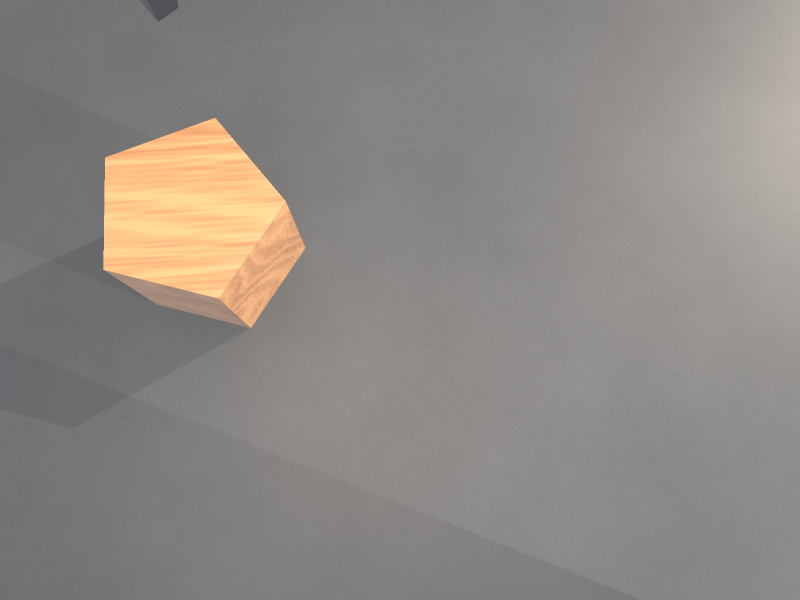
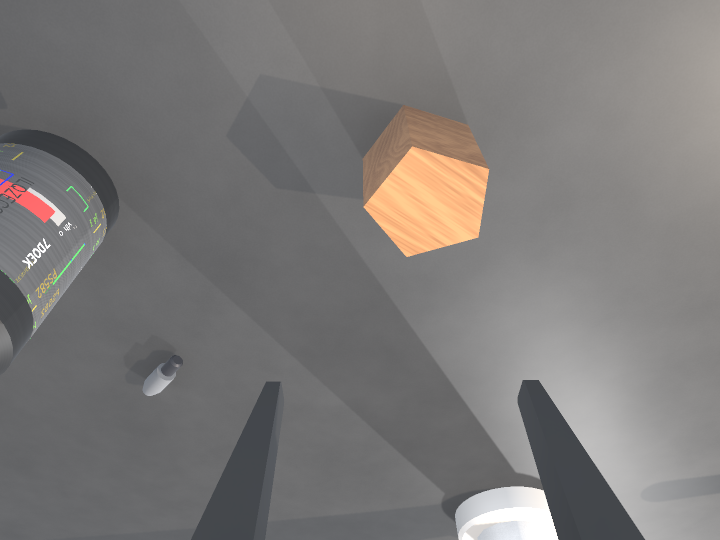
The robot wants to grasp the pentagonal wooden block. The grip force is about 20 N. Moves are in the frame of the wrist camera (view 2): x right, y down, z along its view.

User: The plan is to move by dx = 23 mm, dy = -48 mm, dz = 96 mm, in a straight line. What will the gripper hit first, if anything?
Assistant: Nothing
